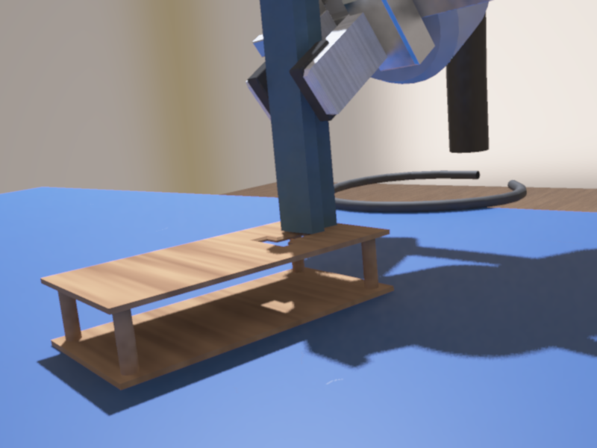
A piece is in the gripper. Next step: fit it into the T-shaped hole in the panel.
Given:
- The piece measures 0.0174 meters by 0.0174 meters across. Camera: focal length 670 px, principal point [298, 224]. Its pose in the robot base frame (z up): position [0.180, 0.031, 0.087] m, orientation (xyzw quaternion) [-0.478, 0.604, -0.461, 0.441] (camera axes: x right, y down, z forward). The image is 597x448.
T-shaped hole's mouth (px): [288, 237]
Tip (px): [314, 228]
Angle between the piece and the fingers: 55 degrees
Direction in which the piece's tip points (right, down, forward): [0.09, 0.99, 0.15]
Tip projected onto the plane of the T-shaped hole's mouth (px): [314, 229]
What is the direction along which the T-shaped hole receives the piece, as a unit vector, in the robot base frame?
[0.00, 0.00, -1.00]
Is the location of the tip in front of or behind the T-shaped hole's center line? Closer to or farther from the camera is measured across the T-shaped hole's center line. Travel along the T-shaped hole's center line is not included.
Behind
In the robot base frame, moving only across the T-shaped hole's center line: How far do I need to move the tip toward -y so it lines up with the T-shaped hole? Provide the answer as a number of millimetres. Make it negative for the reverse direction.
-10.9
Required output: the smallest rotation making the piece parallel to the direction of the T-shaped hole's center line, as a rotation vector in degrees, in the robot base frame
[-1, -2, 0]
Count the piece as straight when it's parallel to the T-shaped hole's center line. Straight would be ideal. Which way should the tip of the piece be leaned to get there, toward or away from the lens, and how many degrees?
Away from the lens, 2°
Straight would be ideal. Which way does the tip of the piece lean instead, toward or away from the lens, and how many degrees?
Toward the lens, 2°
